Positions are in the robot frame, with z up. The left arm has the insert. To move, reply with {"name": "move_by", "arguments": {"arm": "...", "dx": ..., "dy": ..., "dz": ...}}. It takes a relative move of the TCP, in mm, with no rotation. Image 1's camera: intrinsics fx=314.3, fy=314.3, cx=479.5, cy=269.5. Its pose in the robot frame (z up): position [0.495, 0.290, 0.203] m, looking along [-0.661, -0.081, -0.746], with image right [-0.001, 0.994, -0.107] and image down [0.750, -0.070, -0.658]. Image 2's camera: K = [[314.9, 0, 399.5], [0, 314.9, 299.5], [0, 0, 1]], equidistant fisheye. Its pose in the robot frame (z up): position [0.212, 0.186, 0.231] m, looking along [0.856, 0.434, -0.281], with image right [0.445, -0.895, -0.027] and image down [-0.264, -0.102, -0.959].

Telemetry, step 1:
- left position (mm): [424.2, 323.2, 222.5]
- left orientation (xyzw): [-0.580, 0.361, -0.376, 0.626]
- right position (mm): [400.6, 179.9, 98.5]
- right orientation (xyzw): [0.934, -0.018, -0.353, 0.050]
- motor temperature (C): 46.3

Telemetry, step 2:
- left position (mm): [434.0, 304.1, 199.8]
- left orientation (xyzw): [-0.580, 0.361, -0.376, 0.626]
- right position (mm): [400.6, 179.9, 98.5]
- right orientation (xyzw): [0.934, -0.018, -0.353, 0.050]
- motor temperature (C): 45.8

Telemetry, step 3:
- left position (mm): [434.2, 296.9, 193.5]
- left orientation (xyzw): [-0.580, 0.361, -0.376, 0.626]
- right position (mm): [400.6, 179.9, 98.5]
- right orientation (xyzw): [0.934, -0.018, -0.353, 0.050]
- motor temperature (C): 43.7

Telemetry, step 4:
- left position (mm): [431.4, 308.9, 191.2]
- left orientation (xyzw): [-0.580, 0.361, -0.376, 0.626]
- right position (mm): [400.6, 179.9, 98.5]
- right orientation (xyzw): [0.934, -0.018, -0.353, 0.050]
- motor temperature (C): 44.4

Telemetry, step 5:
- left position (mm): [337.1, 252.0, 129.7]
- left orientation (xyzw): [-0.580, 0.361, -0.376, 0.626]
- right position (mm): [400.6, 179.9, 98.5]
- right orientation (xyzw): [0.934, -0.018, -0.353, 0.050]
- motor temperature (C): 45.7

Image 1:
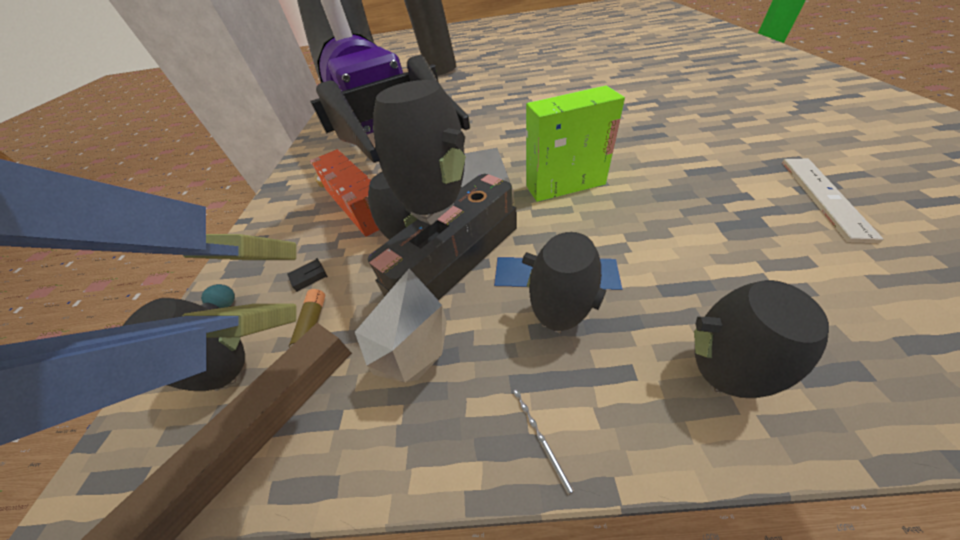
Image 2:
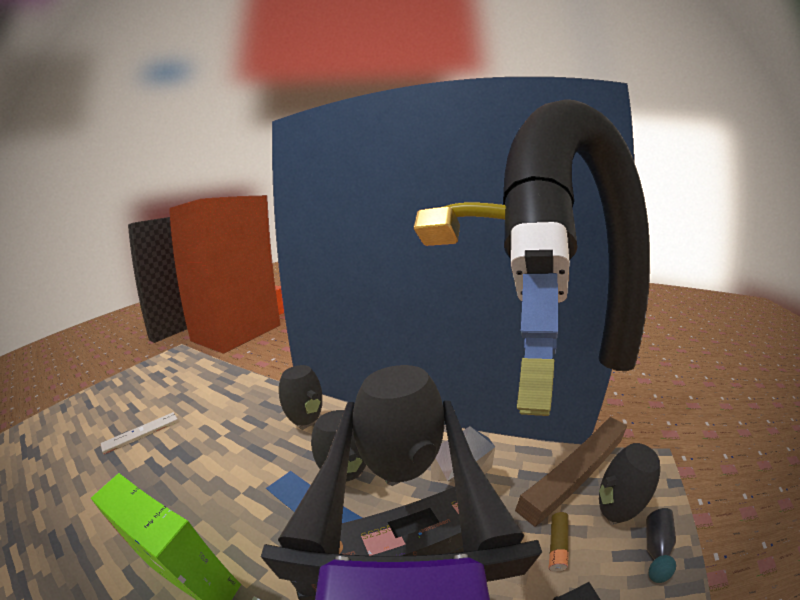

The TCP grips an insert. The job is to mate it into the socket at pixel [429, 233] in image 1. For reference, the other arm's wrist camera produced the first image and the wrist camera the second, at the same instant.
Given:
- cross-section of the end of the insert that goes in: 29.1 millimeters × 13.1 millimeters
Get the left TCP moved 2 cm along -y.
{"name": "move_by", "arguments": {"arm": "left", "dx": 0.0, "dy": -20.0, "dz": 0.0}}
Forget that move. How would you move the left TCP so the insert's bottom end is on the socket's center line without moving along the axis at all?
{"name": "move_by", "arguments": {"arm": "left", "dx": -14.4, "dy": -12.9, "dz": 0.0}}
